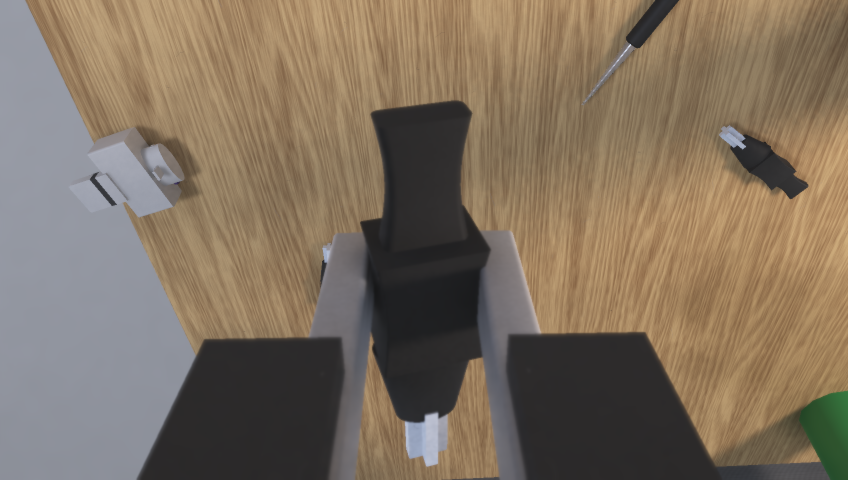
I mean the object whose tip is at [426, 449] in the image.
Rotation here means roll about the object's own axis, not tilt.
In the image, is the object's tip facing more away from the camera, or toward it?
away
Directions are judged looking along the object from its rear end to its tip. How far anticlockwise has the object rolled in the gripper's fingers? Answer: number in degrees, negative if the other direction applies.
+15
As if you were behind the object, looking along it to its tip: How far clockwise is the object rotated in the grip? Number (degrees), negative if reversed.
-15
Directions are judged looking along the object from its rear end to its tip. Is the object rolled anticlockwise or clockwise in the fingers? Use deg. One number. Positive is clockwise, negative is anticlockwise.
-15
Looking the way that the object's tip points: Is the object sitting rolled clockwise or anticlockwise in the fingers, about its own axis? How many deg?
anticlockwise, 15°
